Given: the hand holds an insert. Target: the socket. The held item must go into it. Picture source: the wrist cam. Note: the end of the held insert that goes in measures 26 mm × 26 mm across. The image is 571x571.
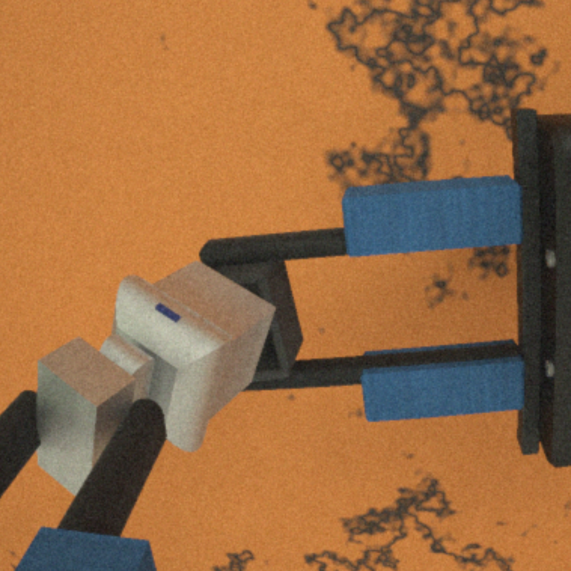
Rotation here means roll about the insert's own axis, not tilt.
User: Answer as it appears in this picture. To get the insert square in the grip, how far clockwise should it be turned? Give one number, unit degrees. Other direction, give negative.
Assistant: -21
